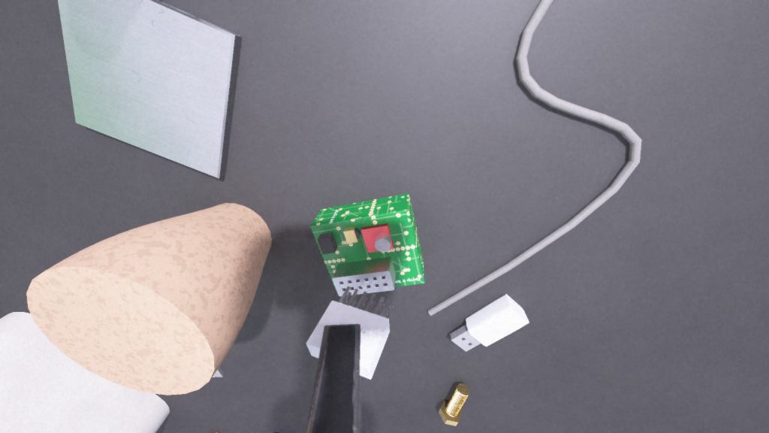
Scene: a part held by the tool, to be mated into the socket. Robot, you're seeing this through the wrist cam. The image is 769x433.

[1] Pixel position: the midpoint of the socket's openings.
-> [363, 284]
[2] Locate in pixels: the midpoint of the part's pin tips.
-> [370, 296]
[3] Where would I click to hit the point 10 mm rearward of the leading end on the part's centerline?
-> [359, 319]
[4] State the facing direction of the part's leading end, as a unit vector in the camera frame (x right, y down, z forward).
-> [0.36, -0.60, 0.72]
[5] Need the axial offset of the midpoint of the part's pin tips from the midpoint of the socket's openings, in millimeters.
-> 6 mm
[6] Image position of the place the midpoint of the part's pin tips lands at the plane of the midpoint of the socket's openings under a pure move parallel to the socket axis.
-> [372, 285]
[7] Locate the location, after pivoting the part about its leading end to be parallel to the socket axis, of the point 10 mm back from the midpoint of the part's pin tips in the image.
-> [366, 316]
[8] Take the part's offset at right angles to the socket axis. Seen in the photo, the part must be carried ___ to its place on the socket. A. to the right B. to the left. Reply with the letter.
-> B
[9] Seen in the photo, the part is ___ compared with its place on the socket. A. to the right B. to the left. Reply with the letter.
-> A
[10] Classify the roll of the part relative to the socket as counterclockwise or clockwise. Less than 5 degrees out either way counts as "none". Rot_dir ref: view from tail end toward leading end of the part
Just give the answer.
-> clockwise
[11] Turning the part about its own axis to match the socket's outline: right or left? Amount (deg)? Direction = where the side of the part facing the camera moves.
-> left, 13.3 degrees
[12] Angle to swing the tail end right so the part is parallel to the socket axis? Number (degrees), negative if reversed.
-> 13.3
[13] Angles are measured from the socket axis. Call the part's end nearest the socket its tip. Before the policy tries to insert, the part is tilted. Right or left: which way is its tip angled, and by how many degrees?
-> Right, 13.3 degrees
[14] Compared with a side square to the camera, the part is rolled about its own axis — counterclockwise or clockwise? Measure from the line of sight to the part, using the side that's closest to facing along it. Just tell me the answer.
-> counterclockwise
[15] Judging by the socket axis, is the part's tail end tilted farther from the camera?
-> yes
